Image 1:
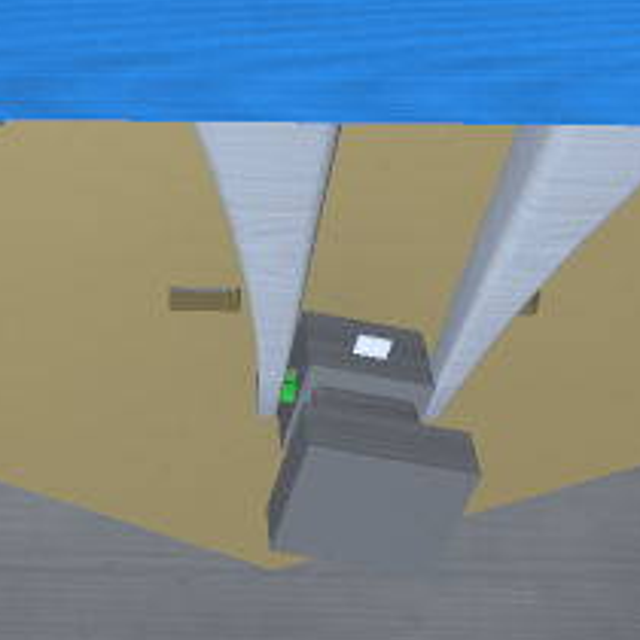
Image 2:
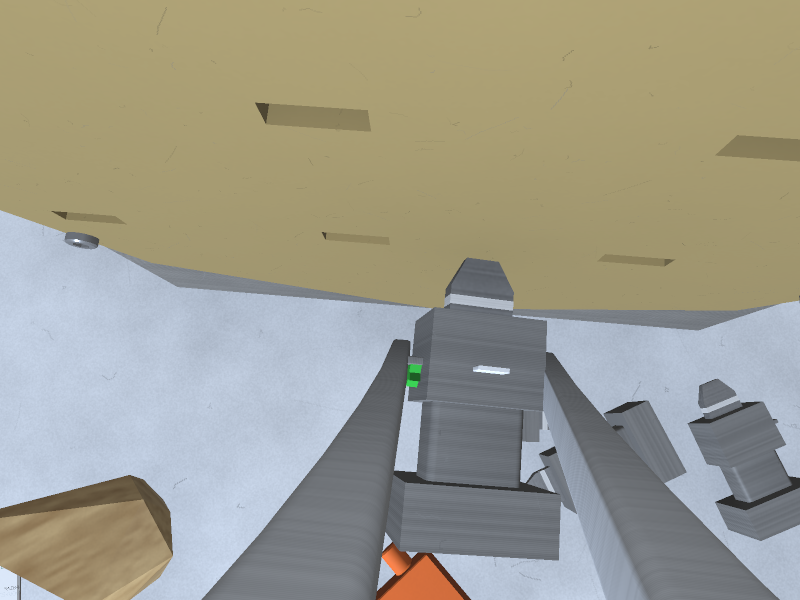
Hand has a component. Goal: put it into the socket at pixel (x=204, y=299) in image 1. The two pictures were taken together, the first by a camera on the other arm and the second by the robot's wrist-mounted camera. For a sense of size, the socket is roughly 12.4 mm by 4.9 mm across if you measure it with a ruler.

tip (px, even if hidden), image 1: [341, 323]
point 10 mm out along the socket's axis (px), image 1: [206, 331]
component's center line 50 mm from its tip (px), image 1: [372, 510]
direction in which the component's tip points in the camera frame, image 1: [0.02, -0.64, 0.77]
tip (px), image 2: [481, 261]
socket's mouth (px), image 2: [356, 238]
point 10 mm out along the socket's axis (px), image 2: [350, 290]
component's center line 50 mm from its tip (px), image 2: [463, 536]
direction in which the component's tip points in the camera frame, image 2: [0.09, -0.98, 0.20]
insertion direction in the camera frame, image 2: [0.09, -0.98, 0.20]
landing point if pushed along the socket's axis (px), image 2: [481, 254]
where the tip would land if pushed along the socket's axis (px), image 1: [340, 319]

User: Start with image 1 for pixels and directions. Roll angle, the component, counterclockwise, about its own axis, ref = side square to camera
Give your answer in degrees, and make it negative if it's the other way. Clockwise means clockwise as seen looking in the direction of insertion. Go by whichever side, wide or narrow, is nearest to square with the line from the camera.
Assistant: -25

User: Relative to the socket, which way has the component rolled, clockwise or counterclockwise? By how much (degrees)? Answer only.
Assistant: clockwise, 12°

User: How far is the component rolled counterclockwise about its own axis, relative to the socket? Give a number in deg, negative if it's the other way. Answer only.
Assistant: -12

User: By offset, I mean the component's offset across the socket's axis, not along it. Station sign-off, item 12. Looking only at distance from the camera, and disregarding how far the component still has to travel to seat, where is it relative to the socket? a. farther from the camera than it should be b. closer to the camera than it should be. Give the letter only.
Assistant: a

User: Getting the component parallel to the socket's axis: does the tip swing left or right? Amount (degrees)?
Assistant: 0°

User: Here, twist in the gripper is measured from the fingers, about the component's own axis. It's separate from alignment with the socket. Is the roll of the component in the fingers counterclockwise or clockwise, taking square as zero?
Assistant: clockwise
